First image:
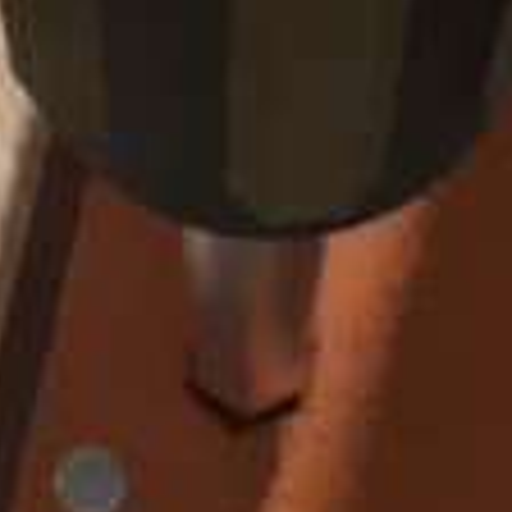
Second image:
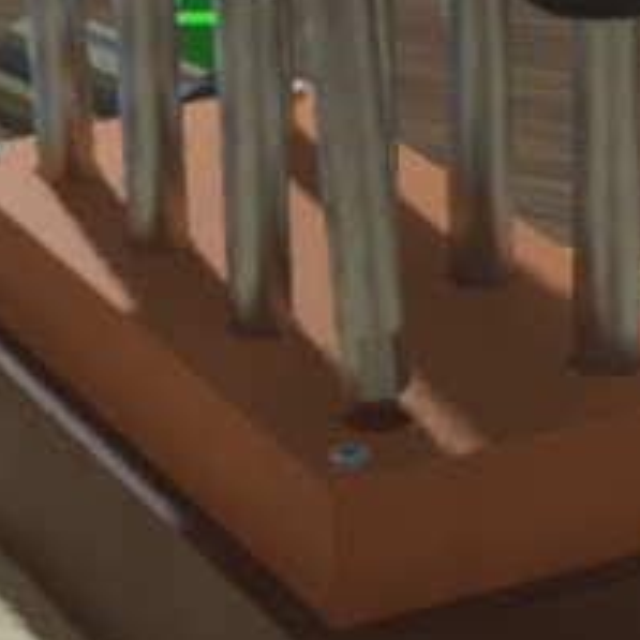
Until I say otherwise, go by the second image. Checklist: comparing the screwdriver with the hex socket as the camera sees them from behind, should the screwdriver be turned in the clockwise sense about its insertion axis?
Yes
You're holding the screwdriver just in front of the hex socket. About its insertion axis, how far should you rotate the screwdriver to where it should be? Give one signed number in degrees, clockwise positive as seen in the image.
+11°
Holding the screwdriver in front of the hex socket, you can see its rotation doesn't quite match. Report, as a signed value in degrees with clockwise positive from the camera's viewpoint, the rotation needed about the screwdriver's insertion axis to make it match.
+11 degrees
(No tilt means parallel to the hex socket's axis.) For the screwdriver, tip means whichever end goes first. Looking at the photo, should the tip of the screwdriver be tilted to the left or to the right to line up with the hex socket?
To the left.
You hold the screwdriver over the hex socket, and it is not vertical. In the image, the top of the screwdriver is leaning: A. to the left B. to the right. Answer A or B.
A
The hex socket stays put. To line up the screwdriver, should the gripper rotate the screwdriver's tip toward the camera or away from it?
Rotate the tip 3° away from the camera.
